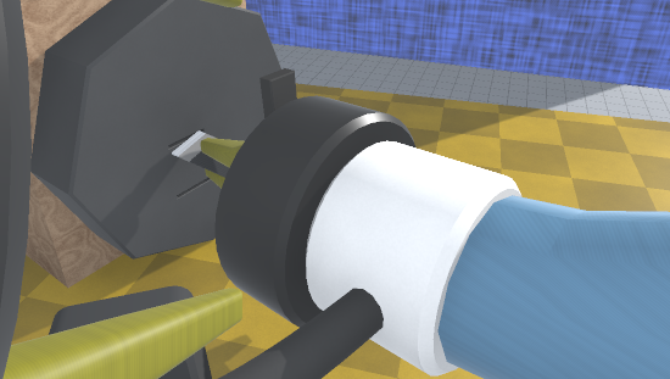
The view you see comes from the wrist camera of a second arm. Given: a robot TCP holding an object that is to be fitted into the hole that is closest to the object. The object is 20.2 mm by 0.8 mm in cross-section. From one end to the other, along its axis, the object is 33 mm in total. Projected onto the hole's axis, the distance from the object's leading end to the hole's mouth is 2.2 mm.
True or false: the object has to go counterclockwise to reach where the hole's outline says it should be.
False.
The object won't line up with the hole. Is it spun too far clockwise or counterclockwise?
It's spun 4° too far counterclockwise.
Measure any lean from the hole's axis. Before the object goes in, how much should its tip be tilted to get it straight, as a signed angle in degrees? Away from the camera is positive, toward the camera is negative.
+16°
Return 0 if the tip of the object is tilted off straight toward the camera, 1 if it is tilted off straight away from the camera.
0
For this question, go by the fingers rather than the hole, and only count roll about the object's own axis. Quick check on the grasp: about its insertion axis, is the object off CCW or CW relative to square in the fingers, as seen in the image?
CCW
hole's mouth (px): x=186, y=138
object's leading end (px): x=185, y=141
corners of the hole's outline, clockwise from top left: x=168, y=145, x=203, y=128, x=204, y=131, x=169, y=148
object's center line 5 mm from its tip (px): x=194, y=145
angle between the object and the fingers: 22 deg
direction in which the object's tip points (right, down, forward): [-0.90, -0.36, 0.26]
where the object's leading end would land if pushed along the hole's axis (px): x=182, y=140
